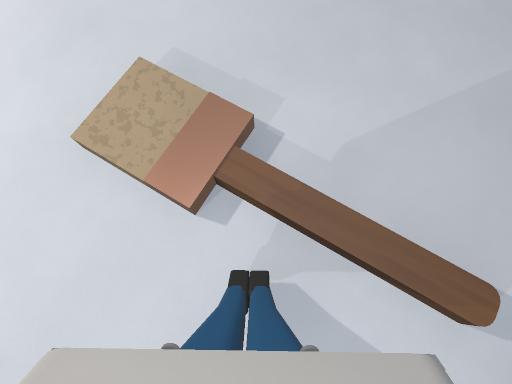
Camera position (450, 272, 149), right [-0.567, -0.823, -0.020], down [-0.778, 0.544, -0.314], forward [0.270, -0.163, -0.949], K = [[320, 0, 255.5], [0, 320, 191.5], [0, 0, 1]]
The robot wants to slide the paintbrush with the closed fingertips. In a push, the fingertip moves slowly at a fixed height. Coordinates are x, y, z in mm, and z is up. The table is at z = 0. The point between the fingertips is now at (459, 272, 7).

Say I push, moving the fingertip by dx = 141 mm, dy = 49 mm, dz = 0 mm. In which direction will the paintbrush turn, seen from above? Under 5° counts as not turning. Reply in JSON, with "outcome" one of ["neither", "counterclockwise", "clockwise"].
{"outcome": "neither"}
